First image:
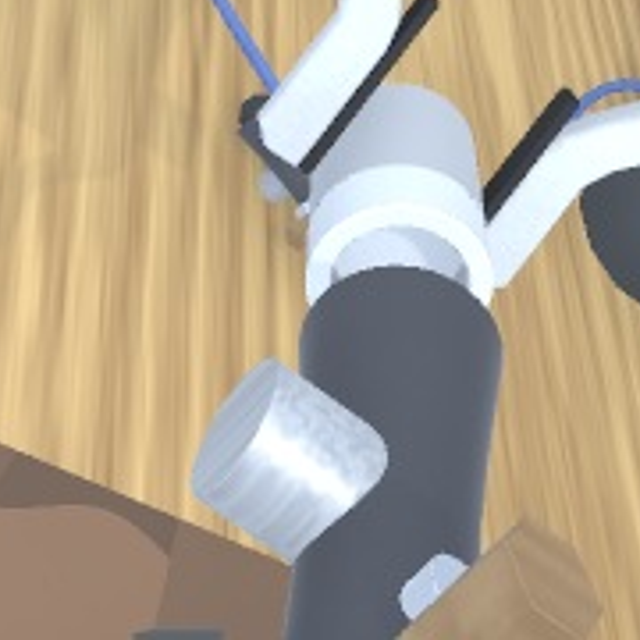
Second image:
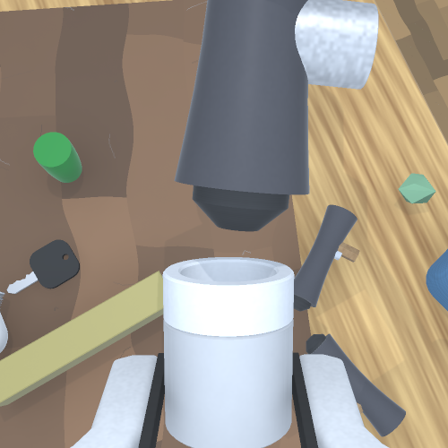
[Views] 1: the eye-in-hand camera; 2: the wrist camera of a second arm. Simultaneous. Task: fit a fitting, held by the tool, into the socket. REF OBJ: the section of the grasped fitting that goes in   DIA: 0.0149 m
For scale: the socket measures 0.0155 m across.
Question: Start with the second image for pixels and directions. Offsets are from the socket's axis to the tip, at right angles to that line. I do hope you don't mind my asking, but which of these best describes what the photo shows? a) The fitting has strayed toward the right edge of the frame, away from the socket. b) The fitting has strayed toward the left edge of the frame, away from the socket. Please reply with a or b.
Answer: a
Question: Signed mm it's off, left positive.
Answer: -1.4 mm
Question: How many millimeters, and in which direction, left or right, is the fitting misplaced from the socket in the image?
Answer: 1.4 mm, right
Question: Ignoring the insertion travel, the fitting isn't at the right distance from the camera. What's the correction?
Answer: Move it farther from the camera.
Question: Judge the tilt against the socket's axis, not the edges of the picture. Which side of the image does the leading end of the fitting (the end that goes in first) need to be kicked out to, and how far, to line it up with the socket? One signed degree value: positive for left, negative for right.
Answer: -5°
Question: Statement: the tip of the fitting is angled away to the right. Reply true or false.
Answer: false
